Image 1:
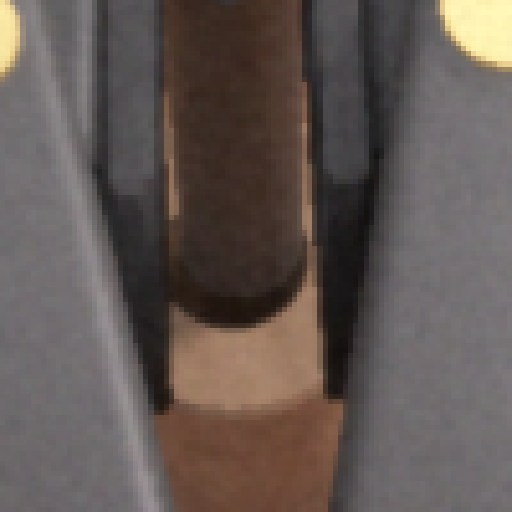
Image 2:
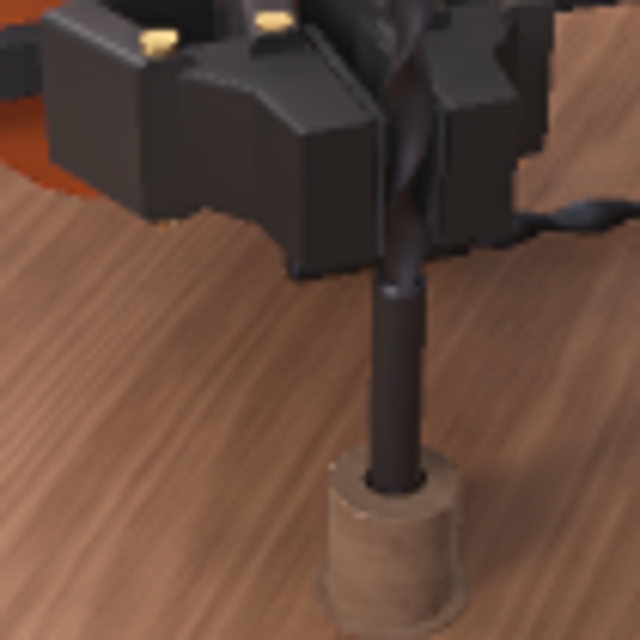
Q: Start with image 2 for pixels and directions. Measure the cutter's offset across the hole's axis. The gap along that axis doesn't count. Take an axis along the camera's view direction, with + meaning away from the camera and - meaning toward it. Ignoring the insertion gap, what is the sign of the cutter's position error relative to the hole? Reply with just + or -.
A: -
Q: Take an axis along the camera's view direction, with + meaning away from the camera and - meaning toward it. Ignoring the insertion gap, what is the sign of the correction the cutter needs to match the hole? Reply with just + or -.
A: +
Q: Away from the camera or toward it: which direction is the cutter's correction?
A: Away from the camera.
